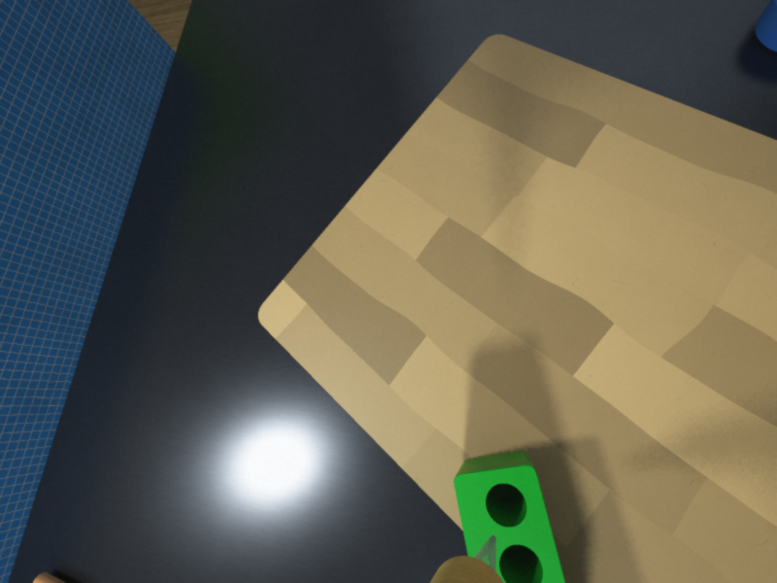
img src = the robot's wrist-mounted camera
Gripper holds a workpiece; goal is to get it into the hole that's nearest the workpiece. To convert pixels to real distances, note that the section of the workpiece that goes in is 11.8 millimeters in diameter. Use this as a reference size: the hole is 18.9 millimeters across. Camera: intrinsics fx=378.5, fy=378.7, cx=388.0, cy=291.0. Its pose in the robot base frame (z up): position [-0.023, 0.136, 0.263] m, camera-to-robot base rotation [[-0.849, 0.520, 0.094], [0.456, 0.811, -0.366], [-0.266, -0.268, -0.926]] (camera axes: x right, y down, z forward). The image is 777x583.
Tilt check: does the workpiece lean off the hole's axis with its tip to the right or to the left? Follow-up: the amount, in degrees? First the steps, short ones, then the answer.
Tip at [493, 538]
30 mm back along its center line: [482, 569]
If it were straight, that would be at [492, 571]
The difference has a component of 9.9 px to the left
At about 3.35 px/mm, that's 9.9 / 3.35 = 3.0 mm
Its back end leans asin(3.0 / 30) = 6° that way, so its tip points to the right
=> 6° right

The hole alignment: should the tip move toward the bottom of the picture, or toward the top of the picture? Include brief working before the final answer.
Tip at [493, 538], hole at [505, 504]
Gap along the axis ≈ 40.2 mm
Pushed straight in, it lands at [494, 510]
Its miss has a component of 6.4 px toward the bottom of the picture
Scale that way ≈ 2.35 px/mm
Offset = 6.4 / 2.35 = 2.7 mm
=> Up

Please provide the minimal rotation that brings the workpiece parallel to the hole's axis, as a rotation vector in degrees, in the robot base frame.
[-3, -5, 0]
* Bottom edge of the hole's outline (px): [507, 527]
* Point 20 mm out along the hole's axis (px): [506, 516]
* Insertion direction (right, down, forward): [0.27, 0.27, 0.93]
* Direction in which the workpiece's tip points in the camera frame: [0.36, 0.26, 0.89]
